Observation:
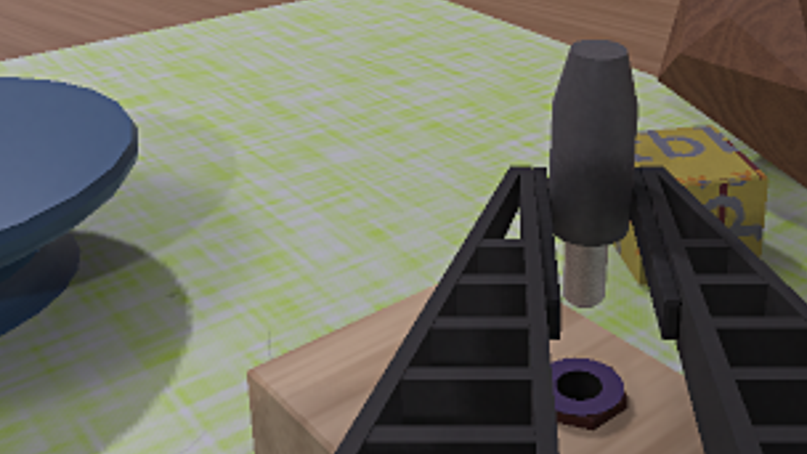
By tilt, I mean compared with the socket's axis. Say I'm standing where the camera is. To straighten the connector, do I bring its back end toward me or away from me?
Away

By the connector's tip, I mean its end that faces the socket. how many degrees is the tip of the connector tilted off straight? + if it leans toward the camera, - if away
-2°
